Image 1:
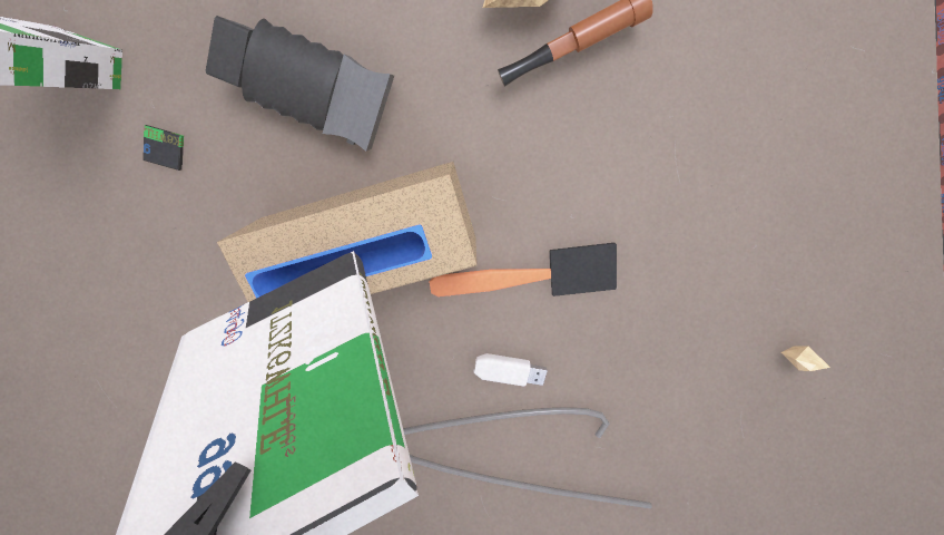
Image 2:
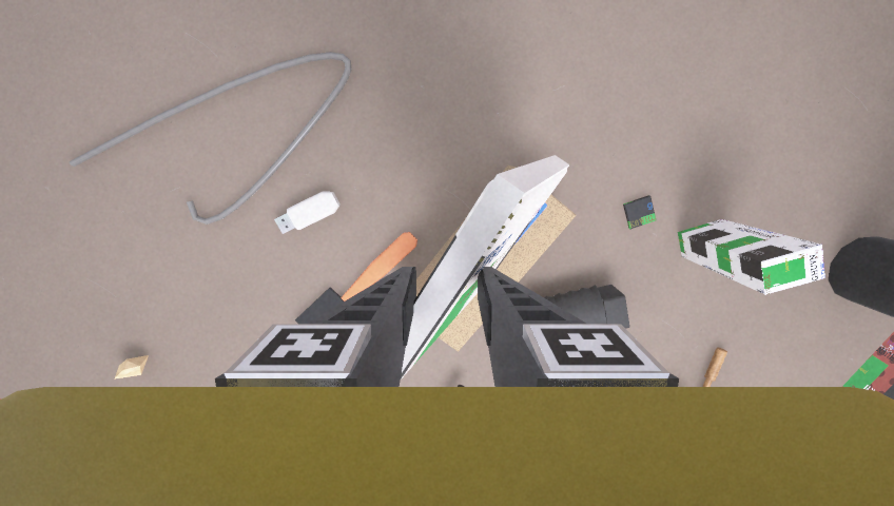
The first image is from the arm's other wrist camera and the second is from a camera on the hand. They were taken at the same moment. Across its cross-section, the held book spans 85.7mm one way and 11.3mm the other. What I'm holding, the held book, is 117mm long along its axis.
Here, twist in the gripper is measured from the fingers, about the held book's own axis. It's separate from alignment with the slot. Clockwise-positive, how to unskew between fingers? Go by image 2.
-32°
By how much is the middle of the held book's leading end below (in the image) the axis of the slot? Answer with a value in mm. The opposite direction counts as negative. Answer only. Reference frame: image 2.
-22.2
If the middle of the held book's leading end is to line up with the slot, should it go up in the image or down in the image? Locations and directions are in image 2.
down
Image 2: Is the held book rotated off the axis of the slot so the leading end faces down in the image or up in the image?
up
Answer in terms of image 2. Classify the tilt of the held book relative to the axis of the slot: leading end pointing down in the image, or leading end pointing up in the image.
up
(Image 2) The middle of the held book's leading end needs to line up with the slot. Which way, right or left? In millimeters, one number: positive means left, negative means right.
14.1
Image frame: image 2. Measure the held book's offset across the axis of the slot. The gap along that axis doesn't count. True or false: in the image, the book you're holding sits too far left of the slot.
False
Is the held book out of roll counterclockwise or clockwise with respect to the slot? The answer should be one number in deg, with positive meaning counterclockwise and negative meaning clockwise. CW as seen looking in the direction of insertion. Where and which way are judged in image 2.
6
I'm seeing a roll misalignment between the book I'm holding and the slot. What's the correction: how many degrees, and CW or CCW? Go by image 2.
6° CW
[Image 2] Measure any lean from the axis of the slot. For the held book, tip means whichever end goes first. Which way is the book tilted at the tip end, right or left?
Right
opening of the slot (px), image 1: (337, 266)
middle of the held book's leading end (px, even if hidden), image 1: (276, 299)
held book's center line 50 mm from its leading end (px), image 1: (271, 376)
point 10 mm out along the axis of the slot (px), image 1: (331, 274)
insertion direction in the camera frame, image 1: [0.00, -0.36, 0.93]
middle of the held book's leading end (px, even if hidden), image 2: (517, 224)
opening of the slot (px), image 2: (488, 254)
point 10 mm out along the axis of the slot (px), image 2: (490, 258)
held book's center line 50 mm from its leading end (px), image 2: (493, 244)
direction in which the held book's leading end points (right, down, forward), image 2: [0.37, -0.26, 0.89]
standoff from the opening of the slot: 17.2 mm
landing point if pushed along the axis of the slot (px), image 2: (512, 219)
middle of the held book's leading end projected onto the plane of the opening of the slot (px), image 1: (290, 284)
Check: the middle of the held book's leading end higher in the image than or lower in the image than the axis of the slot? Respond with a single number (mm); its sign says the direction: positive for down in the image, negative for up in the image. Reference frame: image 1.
9.6
